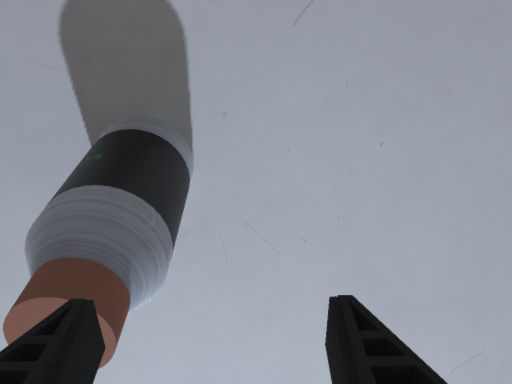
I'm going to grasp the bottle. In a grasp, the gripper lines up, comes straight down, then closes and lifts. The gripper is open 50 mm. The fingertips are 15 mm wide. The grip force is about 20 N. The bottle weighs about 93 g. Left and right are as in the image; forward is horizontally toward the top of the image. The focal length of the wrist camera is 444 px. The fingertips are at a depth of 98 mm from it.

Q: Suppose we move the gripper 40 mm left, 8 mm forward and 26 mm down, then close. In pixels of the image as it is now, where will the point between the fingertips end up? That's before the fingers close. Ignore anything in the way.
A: (67, 225)

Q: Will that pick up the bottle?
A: No.

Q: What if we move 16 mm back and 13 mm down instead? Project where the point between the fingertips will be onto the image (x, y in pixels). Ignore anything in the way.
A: (220, 328)

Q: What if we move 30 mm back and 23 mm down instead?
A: (224, 337)

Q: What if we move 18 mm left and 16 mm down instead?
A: (147, 274)

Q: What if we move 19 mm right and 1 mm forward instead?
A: (301, 319)
